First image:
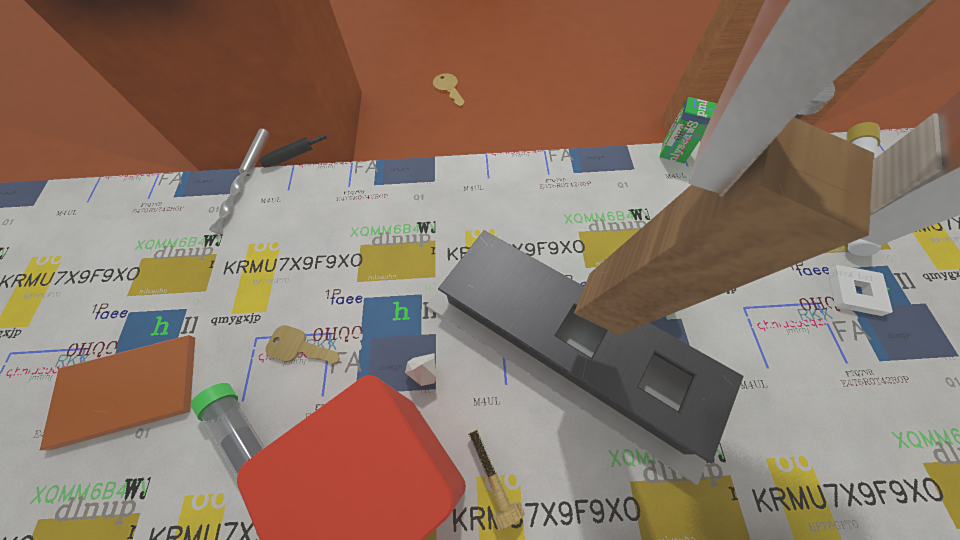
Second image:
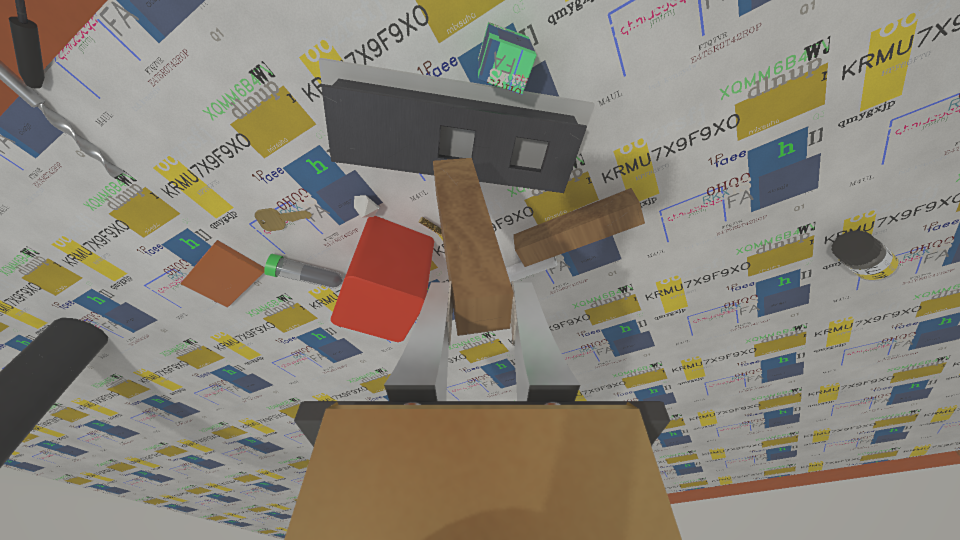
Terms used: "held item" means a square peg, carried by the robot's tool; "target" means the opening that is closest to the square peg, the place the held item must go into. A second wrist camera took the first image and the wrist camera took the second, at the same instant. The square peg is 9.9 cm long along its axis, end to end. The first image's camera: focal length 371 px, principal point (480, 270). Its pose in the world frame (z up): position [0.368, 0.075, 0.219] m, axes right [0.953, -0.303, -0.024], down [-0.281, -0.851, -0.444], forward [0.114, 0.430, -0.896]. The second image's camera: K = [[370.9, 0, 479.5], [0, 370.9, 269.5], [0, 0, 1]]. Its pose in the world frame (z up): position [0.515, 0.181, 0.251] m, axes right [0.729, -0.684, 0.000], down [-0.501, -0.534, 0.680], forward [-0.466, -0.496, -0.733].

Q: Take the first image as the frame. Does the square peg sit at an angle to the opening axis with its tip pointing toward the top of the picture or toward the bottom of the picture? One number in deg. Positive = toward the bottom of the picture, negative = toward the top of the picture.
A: -6
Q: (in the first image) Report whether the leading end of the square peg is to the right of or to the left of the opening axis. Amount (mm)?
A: 0.1 mm right
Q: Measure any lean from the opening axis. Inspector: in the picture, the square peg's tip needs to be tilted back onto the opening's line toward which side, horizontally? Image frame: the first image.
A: Right
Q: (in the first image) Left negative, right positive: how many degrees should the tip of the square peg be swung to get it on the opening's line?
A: 8°
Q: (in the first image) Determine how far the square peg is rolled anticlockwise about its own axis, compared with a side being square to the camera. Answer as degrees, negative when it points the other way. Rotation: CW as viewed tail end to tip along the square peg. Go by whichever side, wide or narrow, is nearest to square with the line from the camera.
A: 33
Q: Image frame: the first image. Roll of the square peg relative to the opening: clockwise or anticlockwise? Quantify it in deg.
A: 9° anticlockwise
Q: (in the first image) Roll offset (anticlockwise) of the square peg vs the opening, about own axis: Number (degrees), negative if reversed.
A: 9
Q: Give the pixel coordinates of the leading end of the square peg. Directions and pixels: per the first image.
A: (603, 303)
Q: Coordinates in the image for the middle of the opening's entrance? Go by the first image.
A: (582, 330)
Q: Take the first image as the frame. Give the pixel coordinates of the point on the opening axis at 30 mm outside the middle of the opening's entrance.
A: (597, 310)
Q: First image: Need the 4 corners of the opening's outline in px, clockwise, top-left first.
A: (574, 304), (609, 324), (591, 357), (555, 335)
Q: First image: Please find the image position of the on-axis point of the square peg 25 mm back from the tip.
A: (631, 286)
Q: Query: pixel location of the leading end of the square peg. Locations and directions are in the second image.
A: (453, 176)
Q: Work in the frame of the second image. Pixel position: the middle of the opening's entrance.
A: (456, 145)
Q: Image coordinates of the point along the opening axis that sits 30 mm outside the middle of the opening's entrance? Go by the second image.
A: (453, 167)
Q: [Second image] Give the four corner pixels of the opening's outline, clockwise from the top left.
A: (440, 126), (475, 131), (470, 163), (438, 158)
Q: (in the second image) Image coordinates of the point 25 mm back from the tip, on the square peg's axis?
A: (459, 202)
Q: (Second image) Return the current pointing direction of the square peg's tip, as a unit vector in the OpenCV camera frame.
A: [-0.17, -0.70, 0.70]
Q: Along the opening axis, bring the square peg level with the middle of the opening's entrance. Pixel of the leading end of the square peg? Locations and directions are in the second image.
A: (456, 145)
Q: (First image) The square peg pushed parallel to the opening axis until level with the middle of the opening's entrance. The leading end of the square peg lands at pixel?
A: (583, 330)
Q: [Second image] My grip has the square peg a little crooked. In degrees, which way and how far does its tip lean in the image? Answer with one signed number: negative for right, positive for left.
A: 10°
